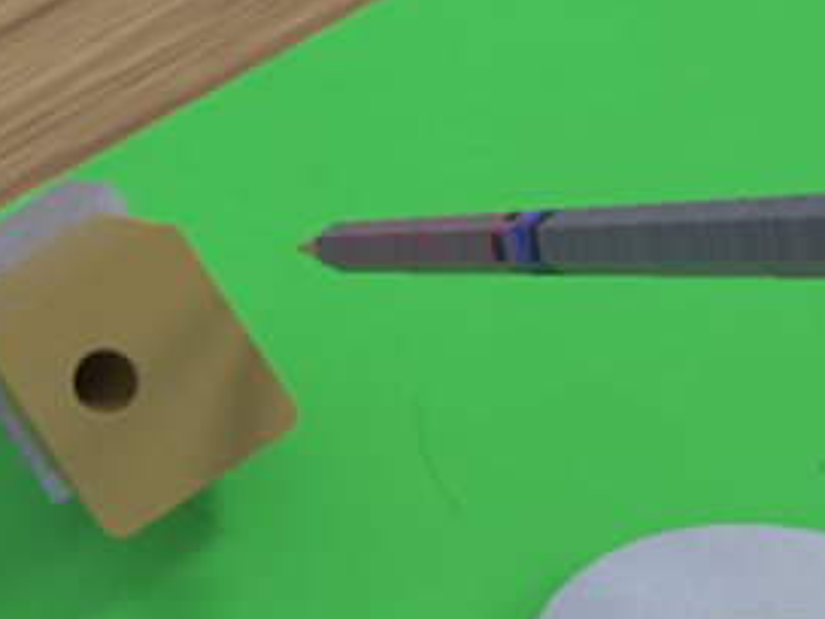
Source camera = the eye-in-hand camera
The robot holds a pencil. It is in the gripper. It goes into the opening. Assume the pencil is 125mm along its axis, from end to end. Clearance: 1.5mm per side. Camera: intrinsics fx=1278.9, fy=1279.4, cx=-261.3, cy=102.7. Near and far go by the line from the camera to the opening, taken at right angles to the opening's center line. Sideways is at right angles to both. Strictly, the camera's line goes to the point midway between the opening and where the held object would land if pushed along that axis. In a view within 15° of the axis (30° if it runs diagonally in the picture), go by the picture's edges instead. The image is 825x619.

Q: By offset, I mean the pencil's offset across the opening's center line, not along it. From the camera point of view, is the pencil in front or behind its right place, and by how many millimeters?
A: Behind, 17.4 mm
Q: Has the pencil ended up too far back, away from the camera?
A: Yes
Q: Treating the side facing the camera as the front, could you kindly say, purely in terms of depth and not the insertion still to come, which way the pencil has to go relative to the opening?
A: Toward the front
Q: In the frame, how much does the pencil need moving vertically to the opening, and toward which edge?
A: 29.5 mm, toward the bottom edge
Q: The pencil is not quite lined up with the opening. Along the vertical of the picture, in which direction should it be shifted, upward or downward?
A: Downward
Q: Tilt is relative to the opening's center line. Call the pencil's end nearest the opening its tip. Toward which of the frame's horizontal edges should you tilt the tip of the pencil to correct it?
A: Toward the top edge
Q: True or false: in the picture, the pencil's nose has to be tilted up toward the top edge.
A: True
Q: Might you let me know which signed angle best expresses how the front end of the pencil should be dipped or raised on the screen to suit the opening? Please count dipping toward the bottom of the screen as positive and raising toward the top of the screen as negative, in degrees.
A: -7°
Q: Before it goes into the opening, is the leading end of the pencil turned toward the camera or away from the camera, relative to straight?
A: toward
